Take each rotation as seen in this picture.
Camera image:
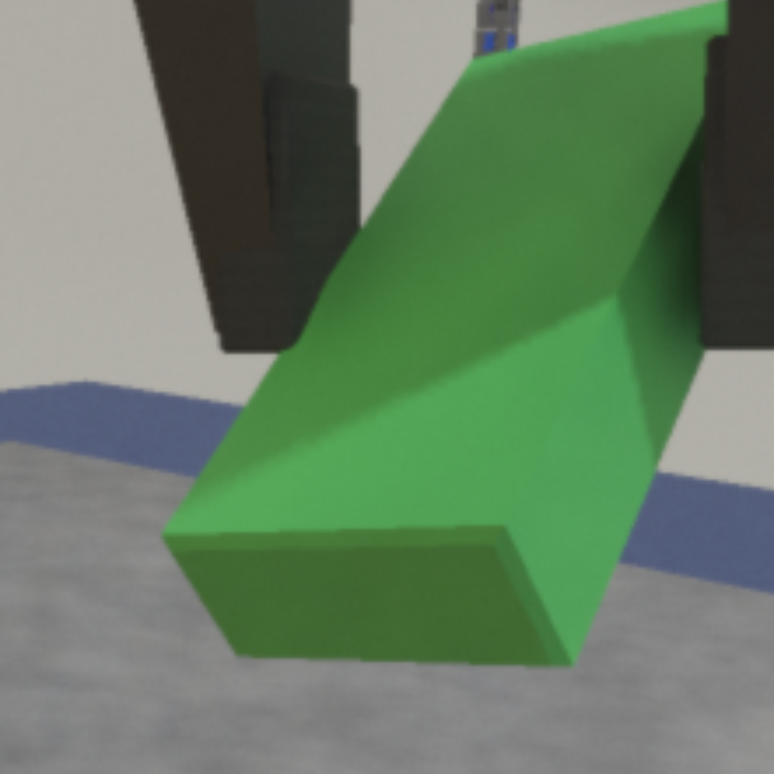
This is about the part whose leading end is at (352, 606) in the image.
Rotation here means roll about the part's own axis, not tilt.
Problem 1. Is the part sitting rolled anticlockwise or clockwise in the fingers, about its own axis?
Anticlockwise
